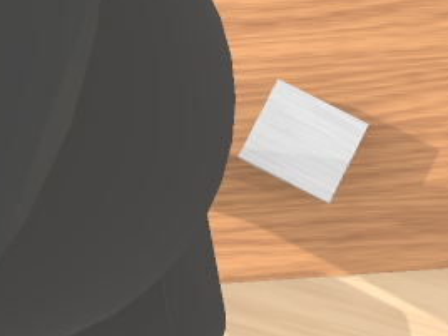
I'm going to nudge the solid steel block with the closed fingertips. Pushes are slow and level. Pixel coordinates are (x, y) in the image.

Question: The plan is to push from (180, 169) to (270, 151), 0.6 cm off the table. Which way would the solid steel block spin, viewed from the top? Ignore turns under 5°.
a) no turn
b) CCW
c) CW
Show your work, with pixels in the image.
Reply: In the image, it goes mostly right.
The center of mass is at (304, 143).
The push's line passes through the center of mass.
Pushing right, through the center of mass, slides it with almost no turn.
Answer: a
